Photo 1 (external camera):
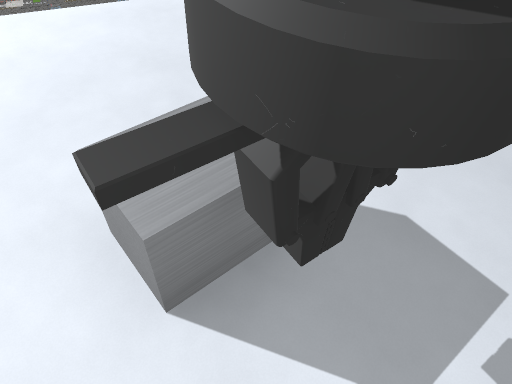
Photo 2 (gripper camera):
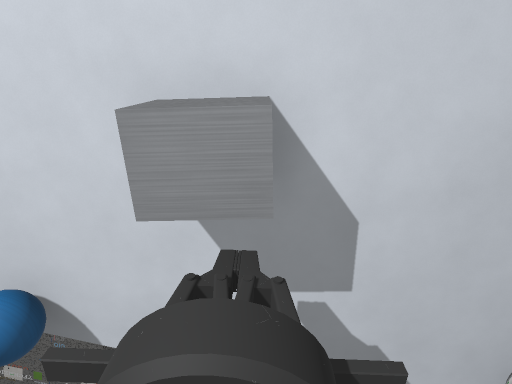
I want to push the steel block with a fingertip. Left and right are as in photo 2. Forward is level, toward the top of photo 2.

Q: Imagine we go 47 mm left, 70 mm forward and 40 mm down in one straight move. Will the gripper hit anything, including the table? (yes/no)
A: yes
